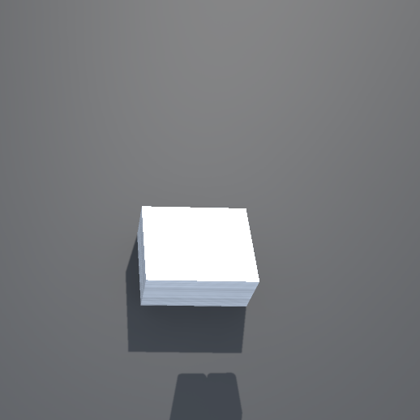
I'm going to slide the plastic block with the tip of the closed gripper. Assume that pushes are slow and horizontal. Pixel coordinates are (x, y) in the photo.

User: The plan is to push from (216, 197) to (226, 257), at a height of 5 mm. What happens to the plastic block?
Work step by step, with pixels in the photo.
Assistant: In the photo, it goes mostly down.
The center of mass is at (193, 256). Projected to the push's height, it's at (191, 263).
The push's line passes right of the center of mass.
Pushing down, right of the center of mass, turns it clockwise.
Answer: It slides, and turns clockwise by about 25° (seen from above).
